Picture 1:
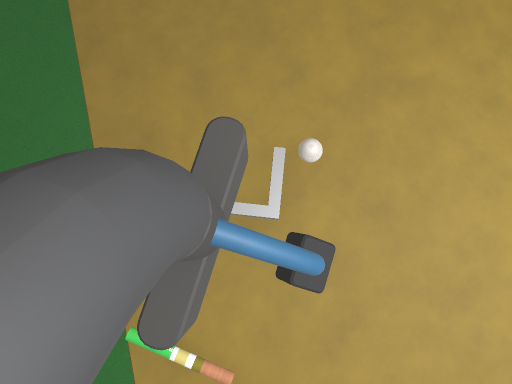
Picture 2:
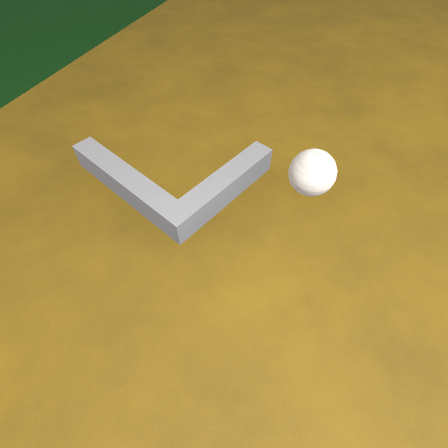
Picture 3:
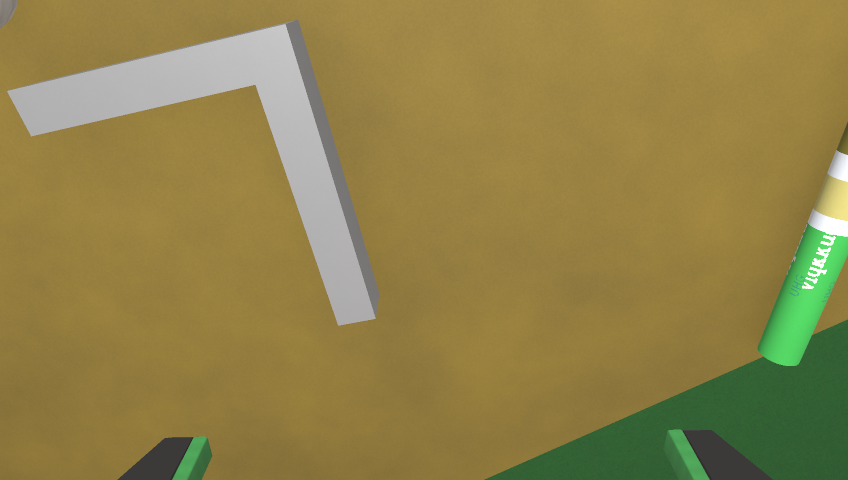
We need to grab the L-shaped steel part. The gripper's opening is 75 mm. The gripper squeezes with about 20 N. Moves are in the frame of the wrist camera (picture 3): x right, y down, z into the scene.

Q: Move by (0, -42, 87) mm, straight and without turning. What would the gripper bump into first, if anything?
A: Nothing

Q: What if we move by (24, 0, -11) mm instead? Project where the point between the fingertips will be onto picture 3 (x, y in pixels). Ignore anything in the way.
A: (604, 470)

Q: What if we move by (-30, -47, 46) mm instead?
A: (311, 187)

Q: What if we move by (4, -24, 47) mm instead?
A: (446, 275)

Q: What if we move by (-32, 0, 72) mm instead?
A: (323, 352)

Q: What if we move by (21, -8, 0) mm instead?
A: (562, 391)
